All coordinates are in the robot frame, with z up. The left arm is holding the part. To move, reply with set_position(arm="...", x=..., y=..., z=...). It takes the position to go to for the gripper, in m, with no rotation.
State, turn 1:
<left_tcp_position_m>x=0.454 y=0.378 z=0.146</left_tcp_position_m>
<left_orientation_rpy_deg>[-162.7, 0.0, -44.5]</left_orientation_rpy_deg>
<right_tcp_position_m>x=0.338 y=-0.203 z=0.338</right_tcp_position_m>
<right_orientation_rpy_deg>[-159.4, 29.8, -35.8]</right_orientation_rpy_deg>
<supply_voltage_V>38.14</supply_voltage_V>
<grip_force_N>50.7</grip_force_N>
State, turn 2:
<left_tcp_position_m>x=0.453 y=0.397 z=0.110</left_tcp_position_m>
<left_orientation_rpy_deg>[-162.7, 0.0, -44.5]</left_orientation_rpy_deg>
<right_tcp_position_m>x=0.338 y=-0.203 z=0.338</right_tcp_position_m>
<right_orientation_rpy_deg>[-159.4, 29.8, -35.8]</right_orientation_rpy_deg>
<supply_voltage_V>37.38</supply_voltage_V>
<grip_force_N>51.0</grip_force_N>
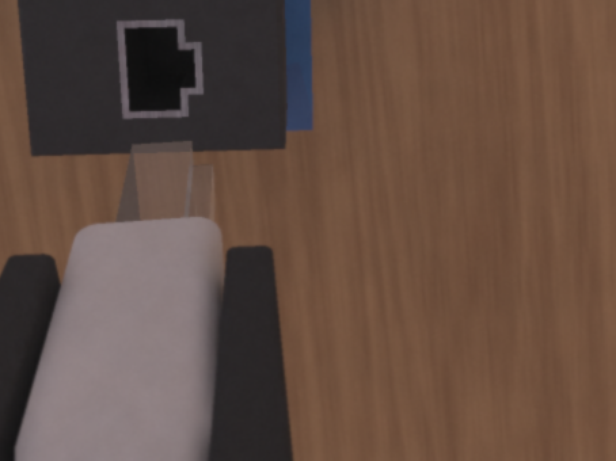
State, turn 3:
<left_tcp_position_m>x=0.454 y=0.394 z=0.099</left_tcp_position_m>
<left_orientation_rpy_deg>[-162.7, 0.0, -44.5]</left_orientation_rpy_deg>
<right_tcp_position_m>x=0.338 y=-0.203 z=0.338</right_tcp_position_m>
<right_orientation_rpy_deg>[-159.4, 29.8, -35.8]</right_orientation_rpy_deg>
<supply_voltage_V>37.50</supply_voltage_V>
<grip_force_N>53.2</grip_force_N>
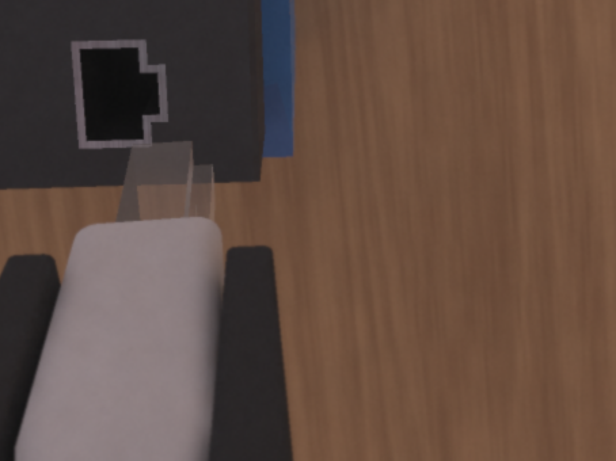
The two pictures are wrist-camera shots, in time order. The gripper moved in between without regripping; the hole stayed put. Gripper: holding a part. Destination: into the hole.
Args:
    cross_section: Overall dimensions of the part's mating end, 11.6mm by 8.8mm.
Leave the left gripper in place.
set_position(arm="left", x=0.454, y=0.394, z=0.099)
